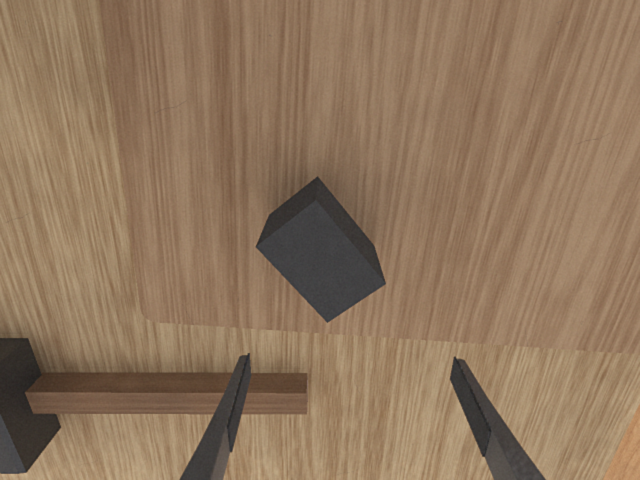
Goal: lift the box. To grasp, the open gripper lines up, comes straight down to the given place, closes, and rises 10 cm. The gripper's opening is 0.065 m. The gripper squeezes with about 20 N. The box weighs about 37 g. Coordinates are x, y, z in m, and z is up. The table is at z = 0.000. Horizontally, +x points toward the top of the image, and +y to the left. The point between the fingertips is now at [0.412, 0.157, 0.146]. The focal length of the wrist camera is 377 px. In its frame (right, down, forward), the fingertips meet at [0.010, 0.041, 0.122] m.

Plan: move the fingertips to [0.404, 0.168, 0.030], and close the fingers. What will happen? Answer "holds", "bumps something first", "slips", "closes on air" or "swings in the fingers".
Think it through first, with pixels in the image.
Open fingertips: [268, 244] and [373, 246]
Their height above the table: 0.030 m
Way in: clear.
The fingers overlap it by 0.025 m from their tips.
Width at the pads: 0.061 m
Once gripped, the pads press on it about 20° from head-on.
Weight: about 37 g
Center of mass: [322, 246], 0.002 m horizontally from the middle of where it's gripped
The pads can hold that.
Answer: holds
